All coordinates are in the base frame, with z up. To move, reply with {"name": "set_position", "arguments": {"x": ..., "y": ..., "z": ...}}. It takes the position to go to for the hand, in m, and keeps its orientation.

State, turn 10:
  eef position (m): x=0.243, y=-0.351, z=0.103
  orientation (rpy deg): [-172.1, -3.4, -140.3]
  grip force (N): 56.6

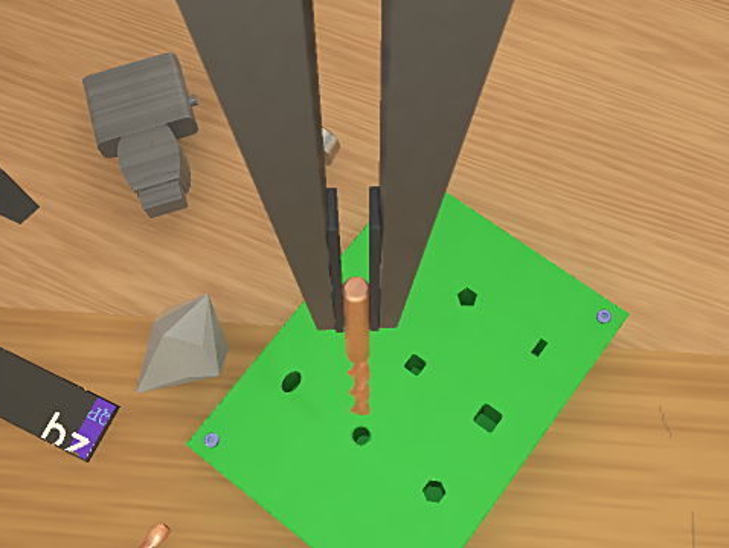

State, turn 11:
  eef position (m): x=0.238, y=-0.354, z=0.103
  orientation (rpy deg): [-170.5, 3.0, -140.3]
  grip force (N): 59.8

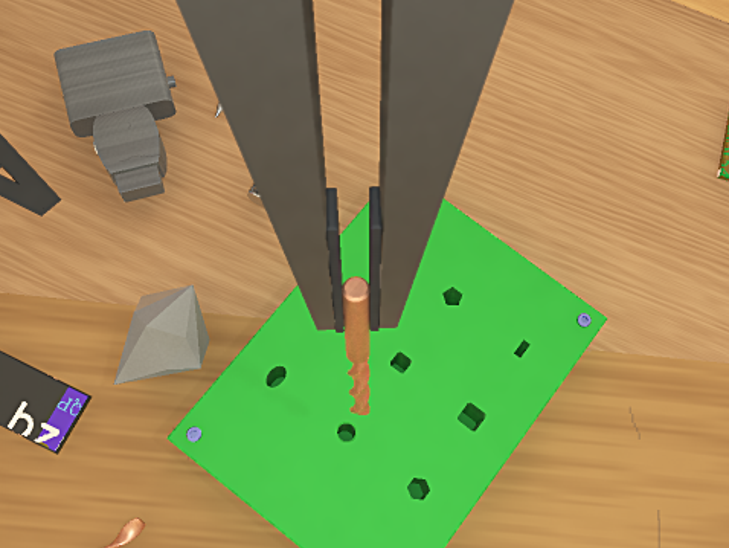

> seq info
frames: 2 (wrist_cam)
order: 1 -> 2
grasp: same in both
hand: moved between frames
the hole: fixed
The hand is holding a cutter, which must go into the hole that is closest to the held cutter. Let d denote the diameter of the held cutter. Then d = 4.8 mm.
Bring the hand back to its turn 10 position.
{"name": "set_position", "arguments": {"x": 0.243, "y": -0.351, "z": 0.103}}

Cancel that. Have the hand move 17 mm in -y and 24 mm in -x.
{"name": "set_position", "arguments": {"x": 0.214, "y": -0.371, "z": 0.103}}
